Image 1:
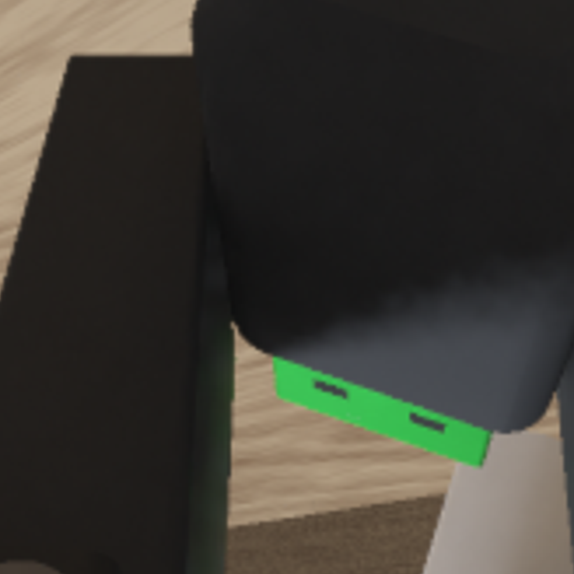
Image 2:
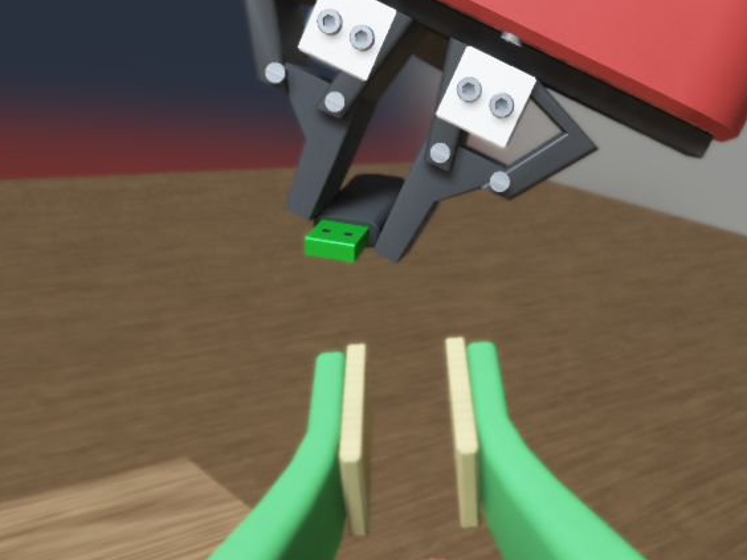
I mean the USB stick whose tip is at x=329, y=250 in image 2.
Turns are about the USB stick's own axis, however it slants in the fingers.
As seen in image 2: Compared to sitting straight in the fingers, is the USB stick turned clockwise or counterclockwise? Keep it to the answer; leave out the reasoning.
Counterclockwise
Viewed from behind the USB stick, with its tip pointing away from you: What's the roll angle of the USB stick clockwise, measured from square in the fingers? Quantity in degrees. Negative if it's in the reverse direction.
19
